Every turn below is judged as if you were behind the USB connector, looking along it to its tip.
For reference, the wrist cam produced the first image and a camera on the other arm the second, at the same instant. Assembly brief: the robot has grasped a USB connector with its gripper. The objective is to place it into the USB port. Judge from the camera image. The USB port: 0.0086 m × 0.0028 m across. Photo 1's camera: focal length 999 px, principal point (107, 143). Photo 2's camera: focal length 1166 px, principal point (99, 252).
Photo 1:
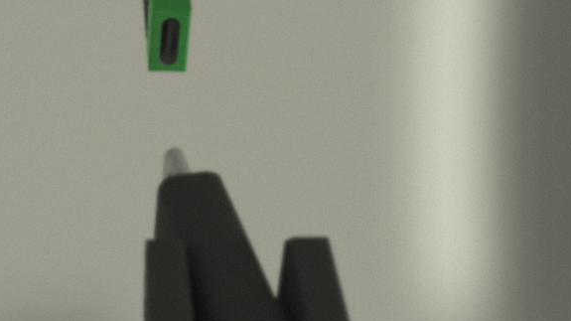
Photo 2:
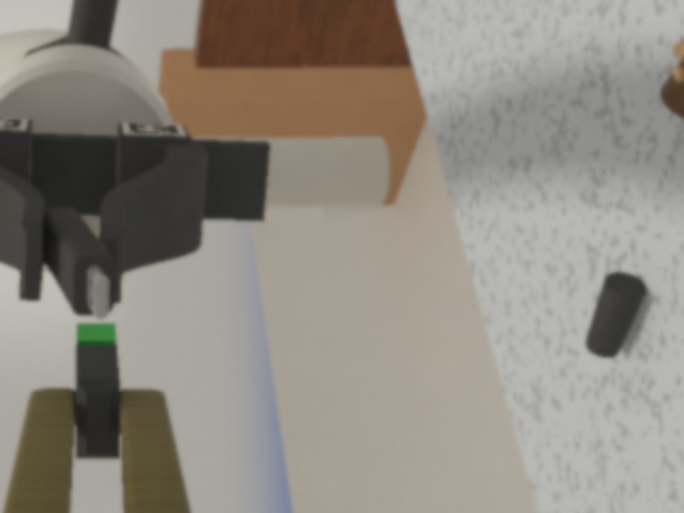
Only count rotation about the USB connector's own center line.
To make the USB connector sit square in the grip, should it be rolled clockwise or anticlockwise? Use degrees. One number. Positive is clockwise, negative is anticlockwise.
-2
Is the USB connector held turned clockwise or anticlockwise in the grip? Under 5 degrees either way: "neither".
neither
